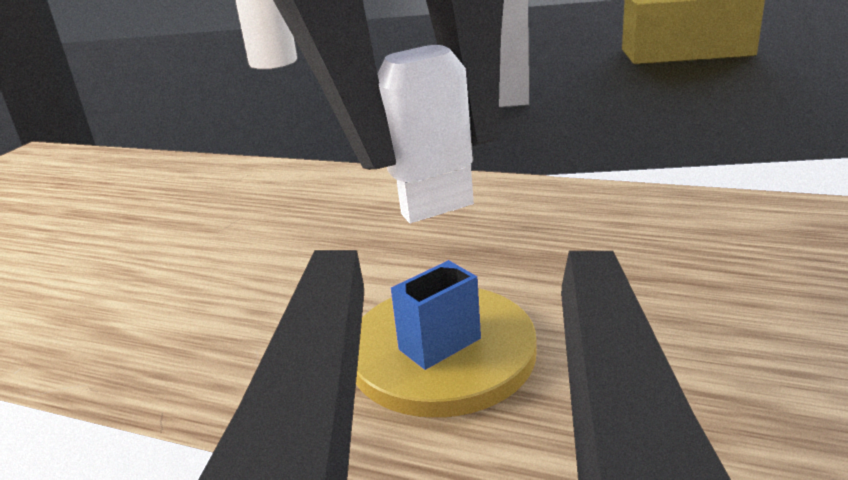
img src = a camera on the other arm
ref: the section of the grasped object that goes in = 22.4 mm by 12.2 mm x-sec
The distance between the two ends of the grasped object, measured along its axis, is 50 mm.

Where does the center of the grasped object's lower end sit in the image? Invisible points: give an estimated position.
[434, 206]

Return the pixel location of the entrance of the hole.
[434, 281]

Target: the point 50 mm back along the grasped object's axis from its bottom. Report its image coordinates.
[417, 54]

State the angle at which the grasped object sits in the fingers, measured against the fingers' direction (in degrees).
23 degrees

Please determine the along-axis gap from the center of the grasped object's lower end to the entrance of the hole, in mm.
31.3 mm

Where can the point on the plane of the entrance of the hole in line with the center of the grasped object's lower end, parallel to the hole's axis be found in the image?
[441, 287]

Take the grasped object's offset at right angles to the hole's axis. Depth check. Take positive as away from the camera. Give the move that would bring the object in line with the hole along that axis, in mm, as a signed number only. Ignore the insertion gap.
+3.9

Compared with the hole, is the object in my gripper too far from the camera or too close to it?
It's too close to the camera.

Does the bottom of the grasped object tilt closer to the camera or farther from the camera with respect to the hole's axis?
Farther

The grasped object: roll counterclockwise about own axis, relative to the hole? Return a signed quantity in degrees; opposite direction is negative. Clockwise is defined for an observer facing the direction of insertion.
-15

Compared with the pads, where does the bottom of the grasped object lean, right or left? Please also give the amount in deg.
Right, 2 degrees

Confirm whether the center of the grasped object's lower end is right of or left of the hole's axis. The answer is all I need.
Right

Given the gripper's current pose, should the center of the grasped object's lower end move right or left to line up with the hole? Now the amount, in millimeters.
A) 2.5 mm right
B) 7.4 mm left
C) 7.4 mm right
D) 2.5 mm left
D
